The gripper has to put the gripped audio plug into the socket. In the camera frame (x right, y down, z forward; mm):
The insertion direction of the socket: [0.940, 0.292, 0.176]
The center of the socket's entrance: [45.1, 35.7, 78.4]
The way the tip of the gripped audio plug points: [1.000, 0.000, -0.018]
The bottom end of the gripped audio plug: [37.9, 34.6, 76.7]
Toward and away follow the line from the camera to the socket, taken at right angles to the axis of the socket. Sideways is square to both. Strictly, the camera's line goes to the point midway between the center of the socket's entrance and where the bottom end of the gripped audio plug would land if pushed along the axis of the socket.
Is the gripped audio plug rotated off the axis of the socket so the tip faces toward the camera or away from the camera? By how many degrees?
toward, 16°
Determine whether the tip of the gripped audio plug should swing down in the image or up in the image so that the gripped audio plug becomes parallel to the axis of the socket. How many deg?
down, 13°
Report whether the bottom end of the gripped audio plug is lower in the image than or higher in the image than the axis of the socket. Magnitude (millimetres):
lower, 1.2 mm
